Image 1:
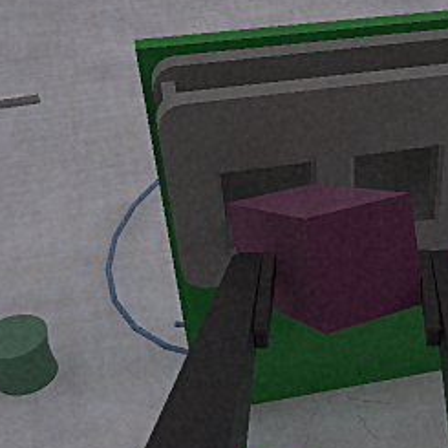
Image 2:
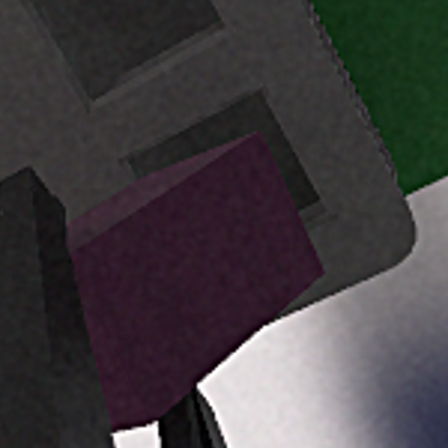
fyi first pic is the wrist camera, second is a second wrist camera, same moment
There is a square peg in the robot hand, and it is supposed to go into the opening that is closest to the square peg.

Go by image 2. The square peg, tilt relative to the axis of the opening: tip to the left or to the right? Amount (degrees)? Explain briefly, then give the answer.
Tip at [229, 223]
30 mm back along its center line: [105, 314]
If it were straight, that would be at [236, 332]
The difference has a component of 131.0 px to the left
At about 8.86 px/mm, that's 131.0 / 8.86 = 14.8 mm
Its rear end leans asin(14.8 / 30) = 30° that way, so its tip points to the right
=> right, 30°
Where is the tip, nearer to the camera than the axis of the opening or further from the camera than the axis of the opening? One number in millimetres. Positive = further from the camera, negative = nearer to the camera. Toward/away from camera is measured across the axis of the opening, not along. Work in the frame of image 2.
0.0
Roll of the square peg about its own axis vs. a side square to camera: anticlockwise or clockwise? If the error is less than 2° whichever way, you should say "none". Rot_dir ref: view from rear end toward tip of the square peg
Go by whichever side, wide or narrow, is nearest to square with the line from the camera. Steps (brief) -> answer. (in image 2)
Across its tip, its midline runs from [197, 154] to [261, 291]
Square to the camera, that would run from [184, 162] to [275, 284]
So it's rolled about 14° clockwise
=> clockwise
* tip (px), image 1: [279, 238]
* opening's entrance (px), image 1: [269, 208]
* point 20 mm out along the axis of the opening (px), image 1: [285, 259]
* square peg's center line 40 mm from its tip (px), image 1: [361, 261]
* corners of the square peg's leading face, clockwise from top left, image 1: [226, 203], [312, 183], [328, 271], [245, 294]
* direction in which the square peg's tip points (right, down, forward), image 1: [-0.44, -0.13, 0.89]
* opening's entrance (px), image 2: [227, 188]
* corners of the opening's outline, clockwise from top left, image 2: [126, 162], [260, 92], [328, 214], [196, 278]
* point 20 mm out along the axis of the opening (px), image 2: [230, 249]
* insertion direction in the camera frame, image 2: [0.15, -0.48, 0.87]
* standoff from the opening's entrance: 12.1 mm
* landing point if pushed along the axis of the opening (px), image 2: [227, 188]
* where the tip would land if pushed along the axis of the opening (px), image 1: [269, 208]
